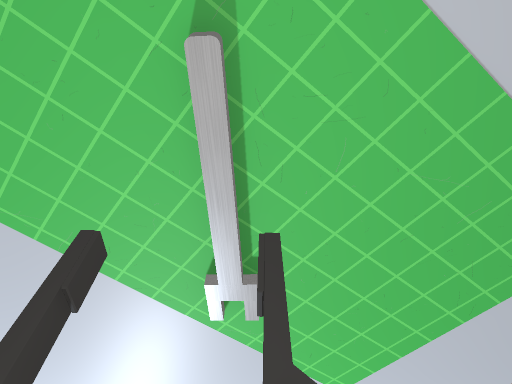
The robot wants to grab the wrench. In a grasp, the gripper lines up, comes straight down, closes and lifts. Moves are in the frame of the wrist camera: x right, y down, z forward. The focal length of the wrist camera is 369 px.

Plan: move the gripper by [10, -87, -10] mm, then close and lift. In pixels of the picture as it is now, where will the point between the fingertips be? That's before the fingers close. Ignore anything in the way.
[202, 8]

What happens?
The fingers miss it, and close on air.

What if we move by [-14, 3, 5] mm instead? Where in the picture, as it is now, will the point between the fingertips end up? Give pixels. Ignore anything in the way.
[148, 249]
